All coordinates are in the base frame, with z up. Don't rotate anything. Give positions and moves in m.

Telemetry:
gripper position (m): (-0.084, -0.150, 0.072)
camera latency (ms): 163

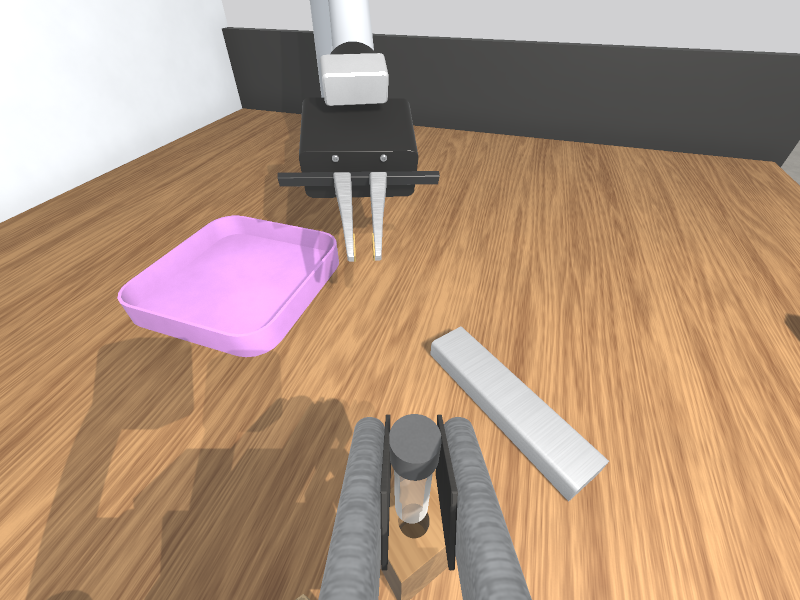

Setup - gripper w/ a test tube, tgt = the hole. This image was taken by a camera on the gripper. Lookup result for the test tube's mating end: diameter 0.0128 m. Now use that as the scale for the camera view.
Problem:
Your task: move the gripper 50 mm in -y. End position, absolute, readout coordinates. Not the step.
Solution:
(-0.084, -0.200, 0.072)
